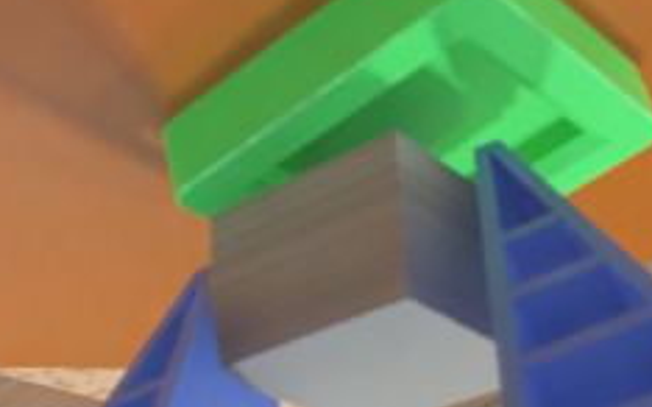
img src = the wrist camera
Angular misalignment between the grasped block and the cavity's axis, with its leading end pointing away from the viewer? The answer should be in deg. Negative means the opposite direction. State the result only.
-1
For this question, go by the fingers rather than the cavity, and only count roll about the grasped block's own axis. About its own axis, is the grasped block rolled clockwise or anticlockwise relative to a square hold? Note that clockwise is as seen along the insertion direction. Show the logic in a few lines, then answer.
Across its leading end, its midline runs from (287, 255) to (468, 177)
Square in the fingers, that would run from (269, 243) to (483, 191)
So it's rolled about 16° anticlockwise
Answer: Anticlockwise
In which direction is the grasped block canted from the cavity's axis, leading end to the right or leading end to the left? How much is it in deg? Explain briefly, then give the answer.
Leading end at (373, 218)
20 mm back along its center line: (382, 371)
If it were straight, that would be at (416, 363)
The difference has a component of 34.9 px to the left
At about 8.77 px/mm, that's 34.9 / 8.77 = 4.0 mm
Its tail end leans asin(4.0 / 20) = 12° that way, so its leading end points to the right
Answer: Right, 12 degrees
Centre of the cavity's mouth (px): (429, 166)
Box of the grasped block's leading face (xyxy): [210, 129, 532, 289]
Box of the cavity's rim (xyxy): [257, 51, 591, 258]
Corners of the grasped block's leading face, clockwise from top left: (210, 216), (395, 129), (532, 220), (355, 289)
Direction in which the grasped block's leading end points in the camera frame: [-0.04, -0.87, 0.49]
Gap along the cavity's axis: 4.3 mm
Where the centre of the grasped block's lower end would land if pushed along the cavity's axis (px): (364, 189)
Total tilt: 12 degrees
